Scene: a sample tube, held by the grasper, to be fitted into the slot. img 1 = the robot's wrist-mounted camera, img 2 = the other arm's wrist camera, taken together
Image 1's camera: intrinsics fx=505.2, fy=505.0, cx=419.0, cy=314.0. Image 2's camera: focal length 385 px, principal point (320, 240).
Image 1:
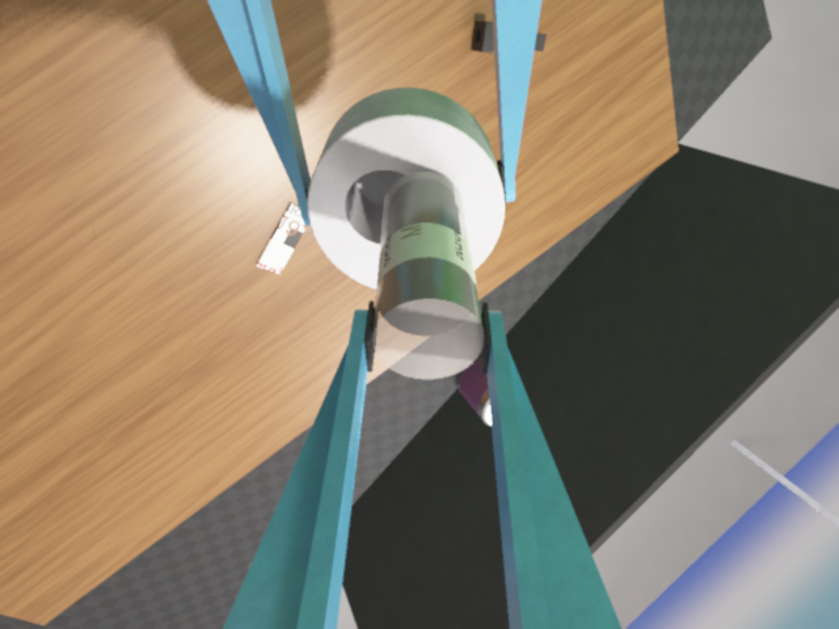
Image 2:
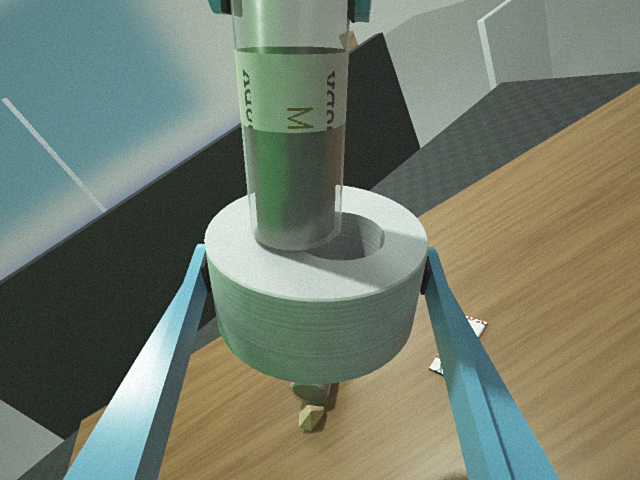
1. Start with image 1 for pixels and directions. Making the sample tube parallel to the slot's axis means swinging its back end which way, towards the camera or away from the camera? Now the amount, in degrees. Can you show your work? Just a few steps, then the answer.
If it were straight, the sample tube would be seen about 27° from end-on
It's seen about 29° from end-on
Its back end leans 29 - 27 = 2° away from the camera, so its tip points towards the camera
So: 2° towards
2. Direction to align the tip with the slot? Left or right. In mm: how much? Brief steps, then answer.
Tip at (423, 207), slot at (386, 209)
Gap along the axis ≈ 0.7 mm
Pushed straight in, it lands at (423, 206)
Its miss has a component of 37.0 px right
Scale that way ≈ 2.85 px/mm
Offset = 37.0 / 2.85 = 13.0 mm
So: 13.0 mm left
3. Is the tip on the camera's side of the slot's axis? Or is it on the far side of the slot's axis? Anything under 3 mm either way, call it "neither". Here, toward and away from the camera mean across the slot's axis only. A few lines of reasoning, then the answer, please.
Image 1: tip at (423, 207), slot at (386, 209)
Image 2: tip at (296, 229), slot at (338, 233)
Let g be the gap along the axis, d the offset away from image 1's camera, and s the offset to the right in image 1
s ≈ 13.0 mm
In image 1 it looks -2.4 mm out along the axis: 0.46 g + 0.88 d - 0.07 s = -2.4
In image 2 it looks 0.4 mm out along the axis: 0.86 g + 0.51 d + 0.07 s = 0.4
Solving: g = 0.6 mm, d = -2.0 mm
So: neither
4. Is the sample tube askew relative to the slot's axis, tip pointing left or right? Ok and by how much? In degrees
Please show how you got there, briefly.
Tip at (423, 207)
50 mm back along its center line: (426, 298)
If it were straight, that would be at (423, 292)
The difference has a component of 3.7 px right
At about 3.65 px/mm, that's 3.7 / 3.65 = 1.0 mm
Its back end leans asin(1.0 / 50) = 1° that way, so its tip points left
So: 1° left
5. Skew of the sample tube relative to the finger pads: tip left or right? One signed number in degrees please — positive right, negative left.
-2
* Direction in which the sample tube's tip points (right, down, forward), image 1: [-0.01, -0.66, 0.75]
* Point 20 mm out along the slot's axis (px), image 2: (341, 173)
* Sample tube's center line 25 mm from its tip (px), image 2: (294, 151)
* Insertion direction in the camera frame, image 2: [-0.02, 0.85, 0.53]
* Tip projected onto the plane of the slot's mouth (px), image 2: (296, 231)
